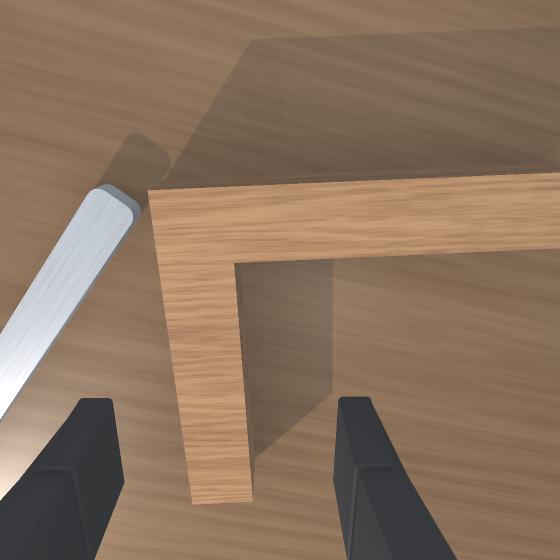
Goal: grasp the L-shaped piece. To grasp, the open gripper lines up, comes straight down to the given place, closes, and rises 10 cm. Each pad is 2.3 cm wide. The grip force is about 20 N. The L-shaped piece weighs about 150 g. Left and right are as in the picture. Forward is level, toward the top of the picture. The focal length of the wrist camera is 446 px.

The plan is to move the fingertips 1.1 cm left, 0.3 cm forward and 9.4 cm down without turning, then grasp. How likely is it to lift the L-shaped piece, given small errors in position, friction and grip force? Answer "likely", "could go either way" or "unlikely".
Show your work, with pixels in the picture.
Open fingertips: (161, 288) and (282, 288)
Their height above the table: 1.2 cm
Way in: clear.
The fingers overlap it by 1.7 cm from their tips.
Width at the pads: 3.0 cm
Once gripped, the pads press on it head-on.
Weight: about 150 g
Center of mass: (295, 288), 4.0 cm horizontally from the middle of where it's gripped
The pads can hold that.
Answer: likely
